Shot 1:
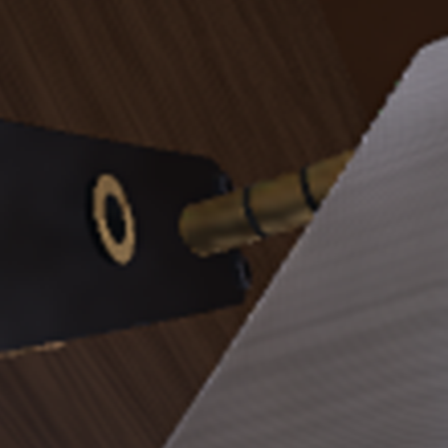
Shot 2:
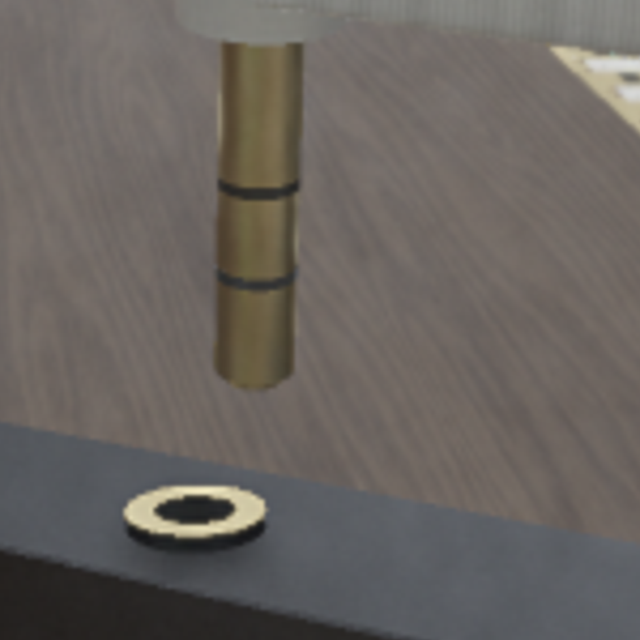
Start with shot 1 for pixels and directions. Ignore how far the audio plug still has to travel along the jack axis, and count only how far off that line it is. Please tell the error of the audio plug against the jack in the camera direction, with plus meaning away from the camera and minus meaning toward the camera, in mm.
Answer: -4 mm
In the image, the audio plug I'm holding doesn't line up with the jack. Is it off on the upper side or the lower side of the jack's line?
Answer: lower
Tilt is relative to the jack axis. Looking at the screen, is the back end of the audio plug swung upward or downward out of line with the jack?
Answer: upward
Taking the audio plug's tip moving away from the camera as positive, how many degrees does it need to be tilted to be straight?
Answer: -6.5°
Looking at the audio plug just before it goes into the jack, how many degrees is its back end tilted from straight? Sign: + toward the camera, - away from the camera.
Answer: +6.5°
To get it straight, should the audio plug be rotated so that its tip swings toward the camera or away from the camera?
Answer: Toward the camera
